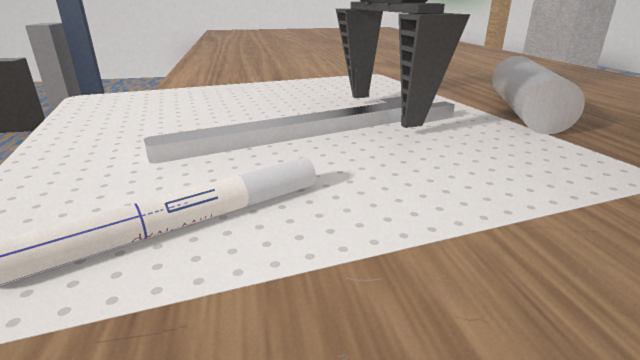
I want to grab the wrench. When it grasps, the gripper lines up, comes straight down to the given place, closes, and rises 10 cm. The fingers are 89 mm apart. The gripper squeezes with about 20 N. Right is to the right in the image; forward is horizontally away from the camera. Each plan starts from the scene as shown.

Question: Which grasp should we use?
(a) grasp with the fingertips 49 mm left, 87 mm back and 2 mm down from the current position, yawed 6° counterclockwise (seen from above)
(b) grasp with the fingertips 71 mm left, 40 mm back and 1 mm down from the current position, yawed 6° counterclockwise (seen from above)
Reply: (b)

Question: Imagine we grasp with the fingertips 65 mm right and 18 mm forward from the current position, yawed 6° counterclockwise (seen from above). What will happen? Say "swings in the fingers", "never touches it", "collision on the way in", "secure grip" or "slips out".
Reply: never touches it

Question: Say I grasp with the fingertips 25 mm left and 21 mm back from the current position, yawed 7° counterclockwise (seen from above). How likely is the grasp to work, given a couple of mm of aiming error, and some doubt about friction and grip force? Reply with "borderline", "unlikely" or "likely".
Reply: likely

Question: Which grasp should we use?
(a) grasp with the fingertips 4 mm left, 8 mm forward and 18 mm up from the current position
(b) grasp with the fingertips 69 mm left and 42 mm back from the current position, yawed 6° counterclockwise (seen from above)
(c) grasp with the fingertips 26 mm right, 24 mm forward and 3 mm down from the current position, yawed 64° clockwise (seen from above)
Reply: (b)

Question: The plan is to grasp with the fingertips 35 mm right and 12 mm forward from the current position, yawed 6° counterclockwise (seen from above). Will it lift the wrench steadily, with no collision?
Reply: No.
